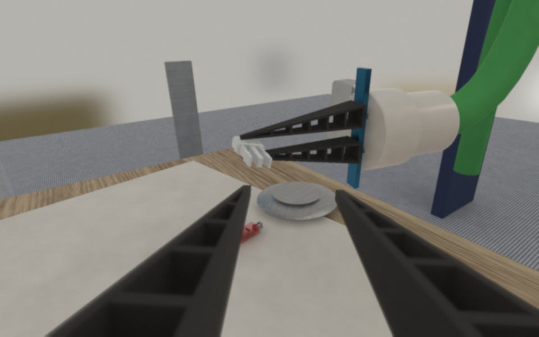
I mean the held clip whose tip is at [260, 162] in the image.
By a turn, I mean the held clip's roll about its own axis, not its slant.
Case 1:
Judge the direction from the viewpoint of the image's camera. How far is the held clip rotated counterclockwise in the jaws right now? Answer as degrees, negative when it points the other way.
-14
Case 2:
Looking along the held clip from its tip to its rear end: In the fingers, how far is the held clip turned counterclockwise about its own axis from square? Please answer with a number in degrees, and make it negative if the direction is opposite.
-14
